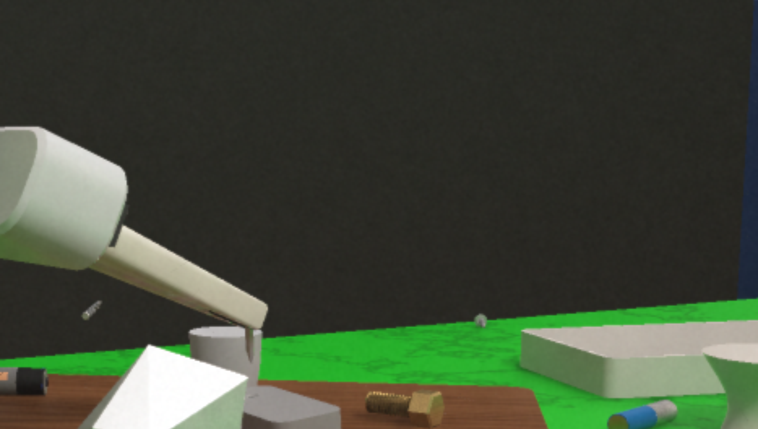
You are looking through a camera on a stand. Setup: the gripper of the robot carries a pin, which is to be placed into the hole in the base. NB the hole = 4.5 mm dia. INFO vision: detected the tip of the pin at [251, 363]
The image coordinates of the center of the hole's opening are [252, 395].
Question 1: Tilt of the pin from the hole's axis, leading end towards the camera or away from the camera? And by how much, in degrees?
Can't tell exactly from this view: probably between 9° towards and 38° away. I'd look again from closer, or from another side.

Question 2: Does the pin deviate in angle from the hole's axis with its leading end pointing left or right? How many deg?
0°

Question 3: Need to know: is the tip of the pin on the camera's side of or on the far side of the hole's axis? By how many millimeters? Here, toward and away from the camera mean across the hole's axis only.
Can't tell exactly from this view: somewhere between 8 mm to the camera's side and 6 mm to the far side. A closer look or another angle would help.

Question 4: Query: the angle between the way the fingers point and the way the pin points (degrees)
61

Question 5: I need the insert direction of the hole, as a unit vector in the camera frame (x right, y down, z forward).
[0.09, 0.98, 0.19]

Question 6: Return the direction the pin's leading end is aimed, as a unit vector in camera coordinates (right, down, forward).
[0.09, 0.98, 0.19]

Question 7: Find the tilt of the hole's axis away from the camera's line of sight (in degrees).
76

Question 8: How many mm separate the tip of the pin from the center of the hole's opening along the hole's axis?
14 mm

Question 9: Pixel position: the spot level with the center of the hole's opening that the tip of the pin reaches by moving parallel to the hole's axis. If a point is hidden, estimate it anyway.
[253, 393]

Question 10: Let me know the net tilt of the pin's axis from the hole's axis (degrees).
0
